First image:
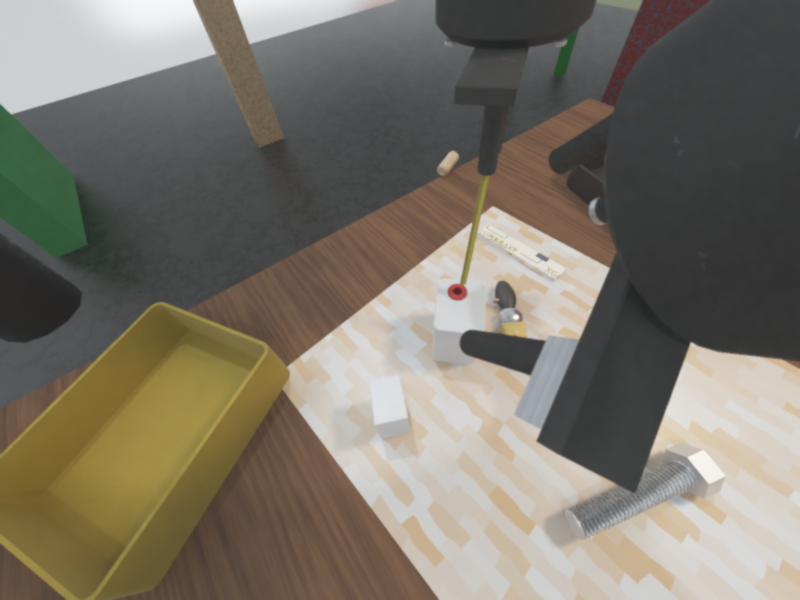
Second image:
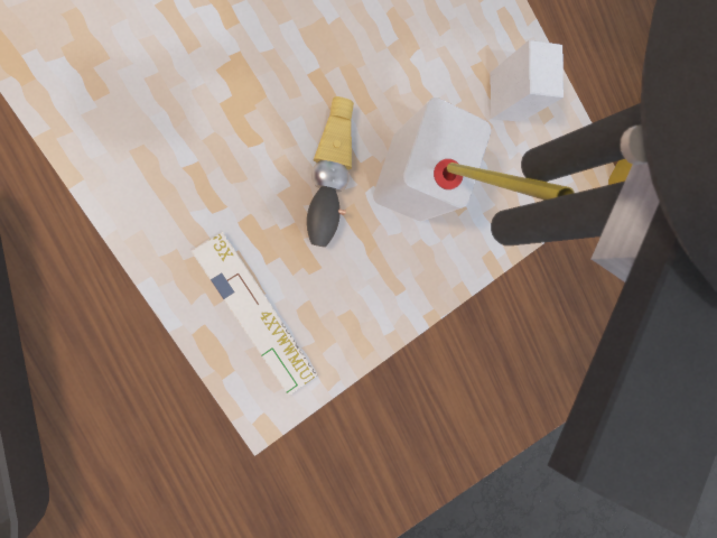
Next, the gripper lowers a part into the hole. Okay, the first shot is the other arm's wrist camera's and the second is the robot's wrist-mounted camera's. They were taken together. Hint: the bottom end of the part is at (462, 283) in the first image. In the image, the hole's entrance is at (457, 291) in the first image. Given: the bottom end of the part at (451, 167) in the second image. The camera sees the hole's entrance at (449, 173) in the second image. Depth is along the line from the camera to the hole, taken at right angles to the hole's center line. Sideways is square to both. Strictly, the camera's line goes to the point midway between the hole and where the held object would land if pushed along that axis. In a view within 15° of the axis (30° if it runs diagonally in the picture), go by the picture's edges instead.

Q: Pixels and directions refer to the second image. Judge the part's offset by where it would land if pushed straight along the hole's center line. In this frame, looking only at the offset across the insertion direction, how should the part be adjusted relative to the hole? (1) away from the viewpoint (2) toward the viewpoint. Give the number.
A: 1

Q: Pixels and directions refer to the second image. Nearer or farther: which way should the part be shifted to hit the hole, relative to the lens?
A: Farther

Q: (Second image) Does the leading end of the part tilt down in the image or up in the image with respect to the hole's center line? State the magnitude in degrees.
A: Up, 10°

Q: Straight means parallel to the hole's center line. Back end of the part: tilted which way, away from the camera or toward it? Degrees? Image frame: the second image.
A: Toward the camera, 18°

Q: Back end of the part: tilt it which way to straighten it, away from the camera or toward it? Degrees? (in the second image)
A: Away from the camera, 18°

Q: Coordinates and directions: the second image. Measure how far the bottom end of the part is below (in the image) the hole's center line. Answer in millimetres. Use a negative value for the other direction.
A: -1.9
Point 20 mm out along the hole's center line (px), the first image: (459, 273)
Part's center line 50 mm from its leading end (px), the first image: (477, 216)
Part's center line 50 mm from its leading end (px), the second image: (489, 177)
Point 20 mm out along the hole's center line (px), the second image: (470, 162)
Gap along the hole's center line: 8.7 mm
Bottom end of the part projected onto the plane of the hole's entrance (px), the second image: (443, 172)
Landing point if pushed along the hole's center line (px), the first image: (461, 290)
